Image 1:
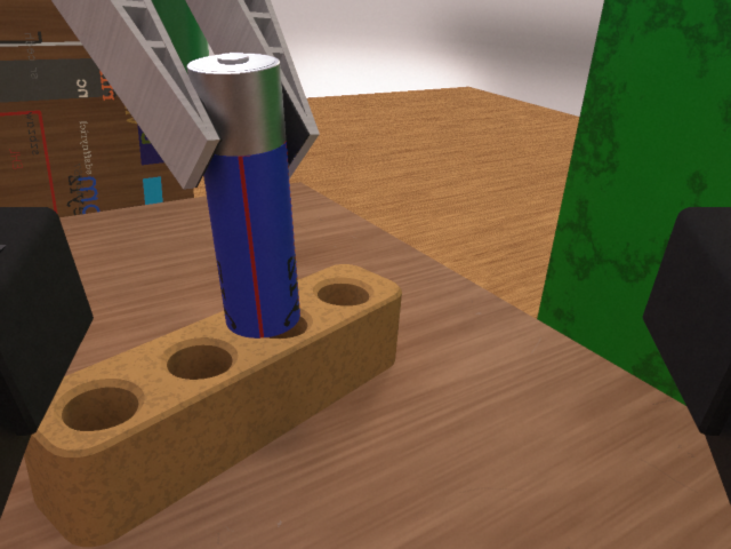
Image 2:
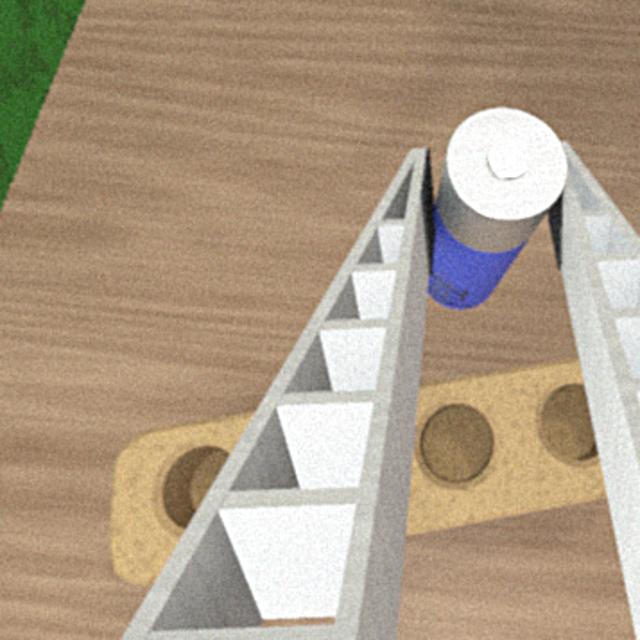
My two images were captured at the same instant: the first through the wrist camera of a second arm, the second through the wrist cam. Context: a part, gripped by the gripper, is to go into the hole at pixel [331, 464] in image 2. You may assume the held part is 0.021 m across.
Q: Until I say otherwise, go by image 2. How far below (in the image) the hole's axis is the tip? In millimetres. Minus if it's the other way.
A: -48.2
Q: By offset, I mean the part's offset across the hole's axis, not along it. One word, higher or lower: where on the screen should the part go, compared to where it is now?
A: lower
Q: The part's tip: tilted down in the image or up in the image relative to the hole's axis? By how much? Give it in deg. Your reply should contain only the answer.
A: 0 deg
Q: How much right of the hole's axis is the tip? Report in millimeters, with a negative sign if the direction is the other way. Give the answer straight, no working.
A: 36.4
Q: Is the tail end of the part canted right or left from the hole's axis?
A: right
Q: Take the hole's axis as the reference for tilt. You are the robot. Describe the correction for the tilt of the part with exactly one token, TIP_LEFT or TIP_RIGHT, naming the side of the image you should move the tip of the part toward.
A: TIP_RIGHT
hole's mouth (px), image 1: (279, 320)
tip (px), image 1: (263, 317)
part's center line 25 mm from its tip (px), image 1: (254, 238)
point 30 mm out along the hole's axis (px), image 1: (279, 250)
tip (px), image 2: (459, 271)
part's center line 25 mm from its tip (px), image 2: (472, 243)
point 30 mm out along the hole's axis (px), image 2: (310, 464)
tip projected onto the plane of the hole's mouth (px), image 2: (457, 302)
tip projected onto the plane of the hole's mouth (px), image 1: (264, 419)
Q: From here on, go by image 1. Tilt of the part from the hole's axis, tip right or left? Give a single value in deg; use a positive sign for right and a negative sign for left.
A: 5
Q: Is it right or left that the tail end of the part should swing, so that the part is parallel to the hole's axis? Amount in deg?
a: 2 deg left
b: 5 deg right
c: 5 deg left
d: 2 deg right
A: b
